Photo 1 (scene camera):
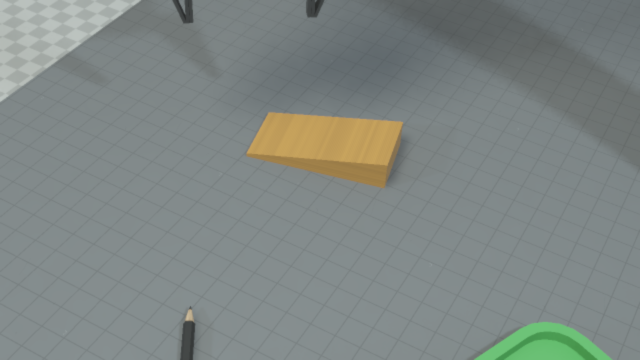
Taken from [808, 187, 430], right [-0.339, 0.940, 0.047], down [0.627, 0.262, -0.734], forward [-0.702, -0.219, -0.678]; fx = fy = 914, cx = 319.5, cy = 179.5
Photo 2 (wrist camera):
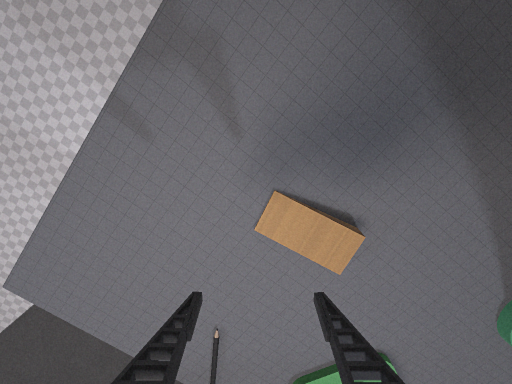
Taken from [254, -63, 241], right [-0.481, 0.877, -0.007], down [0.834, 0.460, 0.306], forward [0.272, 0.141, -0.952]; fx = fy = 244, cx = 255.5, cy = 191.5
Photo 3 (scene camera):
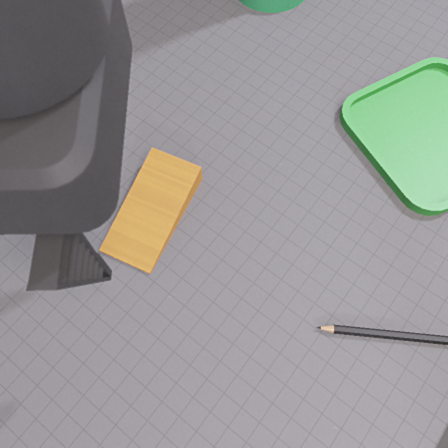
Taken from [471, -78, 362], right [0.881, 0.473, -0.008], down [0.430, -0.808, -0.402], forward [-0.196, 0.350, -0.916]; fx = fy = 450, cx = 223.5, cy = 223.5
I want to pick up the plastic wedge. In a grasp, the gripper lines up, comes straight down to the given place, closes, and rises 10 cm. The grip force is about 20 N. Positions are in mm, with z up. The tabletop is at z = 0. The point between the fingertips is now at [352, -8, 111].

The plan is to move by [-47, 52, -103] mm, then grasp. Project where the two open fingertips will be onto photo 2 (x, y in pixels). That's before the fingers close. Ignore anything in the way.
[289, 212] and [359, 212]

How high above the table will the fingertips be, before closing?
8 mm

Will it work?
No.
